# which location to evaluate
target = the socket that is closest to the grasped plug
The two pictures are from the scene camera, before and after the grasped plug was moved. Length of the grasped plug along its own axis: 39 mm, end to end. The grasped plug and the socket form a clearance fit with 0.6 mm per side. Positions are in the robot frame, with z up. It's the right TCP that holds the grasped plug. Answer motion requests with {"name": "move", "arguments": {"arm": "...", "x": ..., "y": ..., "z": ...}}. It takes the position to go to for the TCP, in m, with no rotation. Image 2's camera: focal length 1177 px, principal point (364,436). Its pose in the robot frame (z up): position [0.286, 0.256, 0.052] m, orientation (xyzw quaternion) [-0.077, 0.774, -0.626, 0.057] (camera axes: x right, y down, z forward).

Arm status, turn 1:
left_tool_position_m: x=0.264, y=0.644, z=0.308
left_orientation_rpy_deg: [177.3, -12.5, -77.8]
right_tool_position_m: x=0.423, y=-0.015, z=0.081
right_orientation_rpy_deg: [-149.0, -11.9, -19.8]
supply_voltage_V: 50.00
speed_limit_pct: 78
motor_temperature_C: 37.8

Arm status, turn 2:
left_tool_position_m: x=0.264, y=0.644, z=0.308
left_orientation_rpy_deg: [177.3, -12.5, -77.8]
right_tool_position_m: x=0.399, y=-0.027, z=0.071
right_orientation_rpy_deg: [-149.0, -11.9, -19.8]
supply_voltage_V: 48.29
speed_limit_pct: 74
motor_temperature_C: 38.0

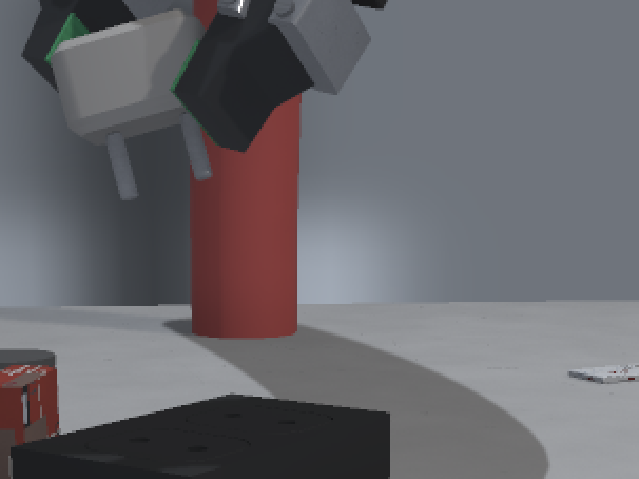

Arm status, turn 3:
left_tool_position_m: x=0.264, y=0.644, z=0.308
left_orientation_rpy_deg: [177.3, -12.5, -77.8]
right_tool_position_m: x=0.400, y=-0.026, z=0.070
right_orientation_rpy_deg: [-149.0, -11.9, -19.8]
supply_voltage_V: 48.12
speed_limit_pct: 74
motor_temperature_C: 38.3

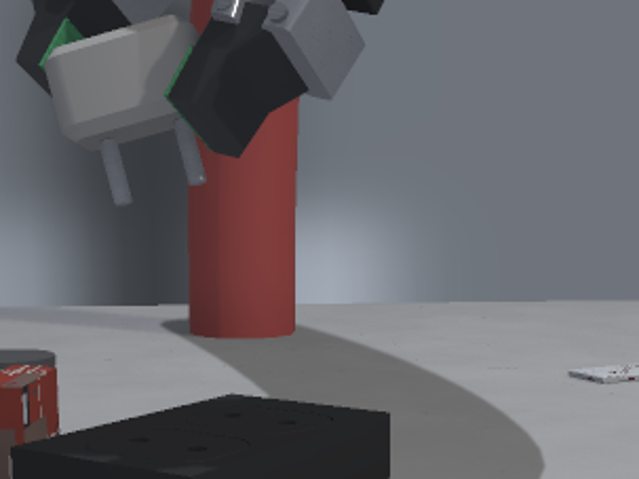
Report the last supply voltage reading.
48.12 V
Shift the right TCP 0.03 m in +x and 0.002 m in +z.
{"name": "move", "arguments": {"arm": "right", "x": 0.430, "y": -0.026, "z": 0.072}}
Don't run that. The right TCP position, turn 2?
x=0.399, y=-0.027, z=0.071
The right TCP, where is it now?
x=0.400, y=-0.026, z=0.070
